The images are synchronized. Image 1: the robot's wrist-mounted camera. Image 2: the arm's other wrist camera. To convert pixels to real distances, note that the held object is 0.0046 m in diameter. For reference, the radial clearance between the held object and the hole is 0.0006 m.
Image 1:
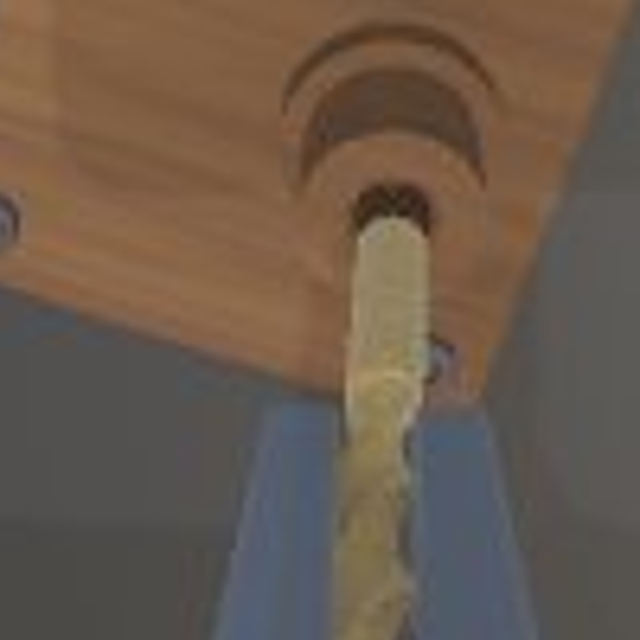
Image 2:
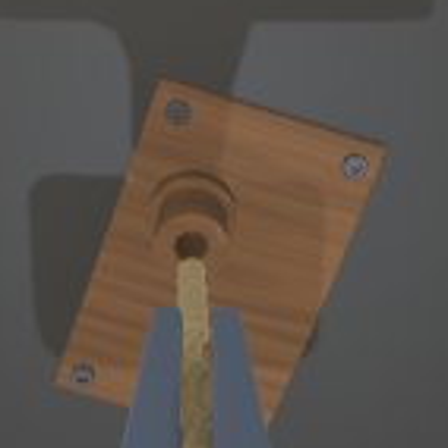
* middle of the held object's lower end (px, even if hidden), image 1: x=392, y=243
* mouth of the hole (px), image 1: x=392, y=220
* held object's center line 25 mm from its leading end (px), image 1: x=383, y=400
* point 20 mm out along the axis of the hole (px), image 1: x=393, y=335
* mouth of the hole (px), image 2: x=191, y=248
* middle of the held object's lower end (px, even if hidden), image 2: x=191, y=268
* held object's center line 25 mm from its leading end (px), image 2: x=193, y=334
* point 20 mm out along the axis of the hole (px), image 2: x=190, y=294
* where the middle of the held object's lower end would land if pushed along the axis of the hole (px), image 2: x=191, y=253
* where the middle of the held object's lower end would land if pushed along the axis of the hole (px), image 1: x=392, y=207

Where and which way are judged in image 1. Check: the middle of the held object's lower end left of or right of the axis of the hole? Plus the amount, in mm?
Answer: 0.0 mm

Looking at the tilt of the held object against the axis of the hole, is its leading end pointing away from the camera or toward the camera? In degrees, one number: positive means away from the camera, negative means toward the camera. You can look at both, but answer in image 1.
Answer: 0

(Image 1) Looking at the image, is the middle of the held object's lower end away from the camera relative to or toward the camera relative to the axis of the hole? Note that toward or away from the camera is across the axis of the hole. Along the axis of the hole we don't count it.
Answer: toward

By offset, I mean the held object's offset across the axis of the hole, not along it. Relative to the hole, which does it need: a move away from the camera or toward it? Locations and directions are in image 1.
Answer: away
